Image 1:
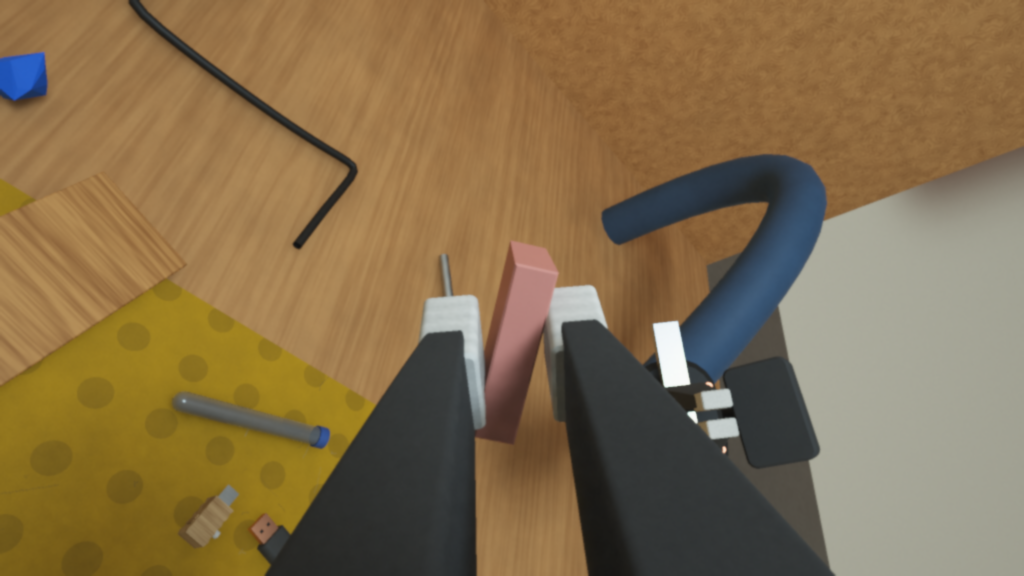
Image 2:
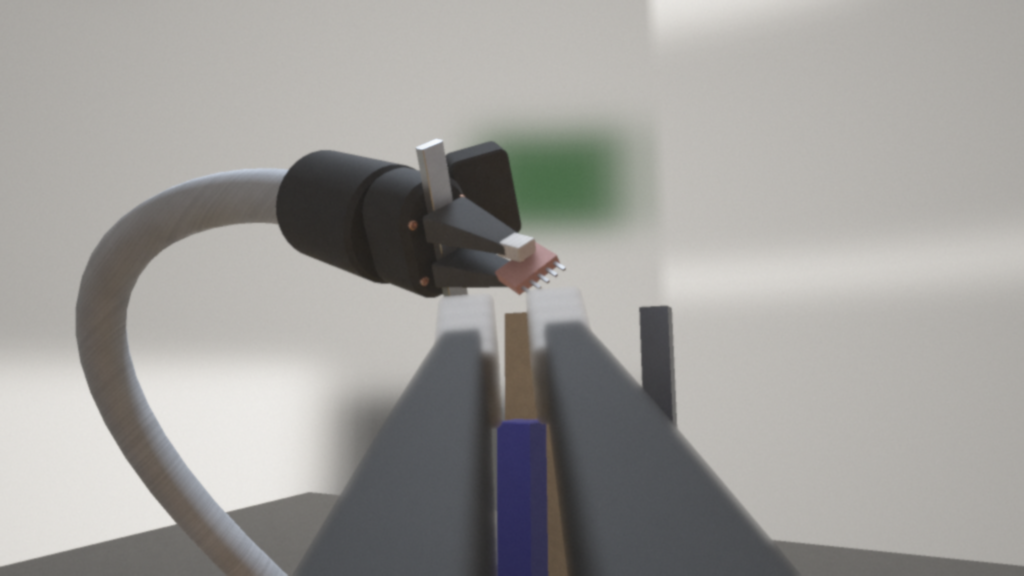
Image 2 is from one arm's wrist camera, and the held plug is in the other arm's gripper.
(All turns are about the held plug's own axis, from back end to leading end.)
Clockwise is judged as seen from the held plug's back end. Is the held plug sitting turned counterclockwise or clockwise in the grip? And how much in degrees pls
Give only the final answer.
Clockwise, 18°
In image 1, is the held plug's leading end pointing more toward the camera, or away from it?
Away
